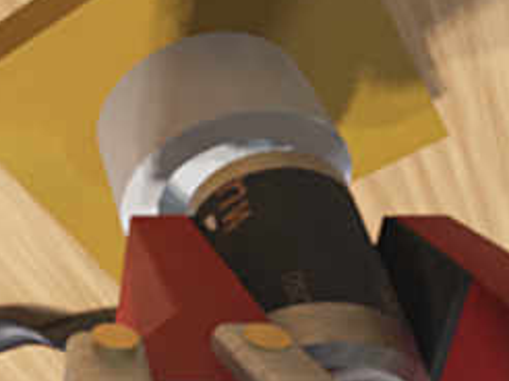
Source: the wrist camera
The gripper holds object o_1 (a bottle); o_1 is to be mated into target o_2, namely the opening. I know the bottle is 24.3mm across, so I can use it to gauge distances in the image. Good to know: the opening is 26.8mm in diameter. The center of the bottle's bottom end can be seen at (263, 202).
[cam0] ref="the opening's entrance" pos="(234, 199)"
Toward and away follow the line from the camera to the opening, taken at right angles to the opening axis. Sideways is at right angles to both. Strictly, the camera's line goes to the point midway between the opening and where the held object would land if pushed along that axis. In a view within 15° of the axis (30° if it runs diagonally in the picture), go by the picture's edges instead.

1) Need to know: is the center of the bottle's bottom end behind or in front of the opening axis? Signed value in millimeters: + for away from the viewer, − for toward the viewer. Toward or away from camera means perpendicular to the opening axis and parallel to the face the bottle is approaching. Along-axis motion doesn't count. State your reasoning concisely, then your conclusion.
Leading end at (263, 202), opening at (234, 199)
Gap along the axis ≈ 10.8 mm
Pushed straight in, it lands at (242, 158)
Its miss has a component of 34.5 px toward the viewer
Scale that way ≈ 4.05 px/mm
Offset = 34.5 / 4.05 = 8.5 mm
Final answer: -8.5

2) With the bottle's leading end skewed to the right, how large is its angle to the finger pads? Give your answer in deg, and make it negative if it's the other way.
+8

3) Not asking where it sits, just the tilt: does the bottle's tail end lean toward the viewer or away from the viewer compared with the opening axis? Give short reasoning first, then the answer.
If it were straight, the bottle would be seen about 48° from end-on
It's seen about 43° from end-on
Its tail end leans 48 - 43 = 5° toward the viewer, so its leading end points away from the viewer
Final answer: Toward

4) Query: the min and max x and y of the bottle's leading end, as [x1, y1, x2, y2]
[197, 152, 333, 247]

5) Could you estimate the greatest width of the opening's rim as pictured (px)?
162 px

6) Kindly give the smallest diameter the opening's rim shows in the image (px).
104 px

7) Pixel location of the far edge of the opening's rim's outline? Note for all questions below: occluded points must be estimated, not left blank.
(255, 244)

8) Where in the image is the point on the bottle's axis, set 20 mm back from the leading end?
(291, 295)
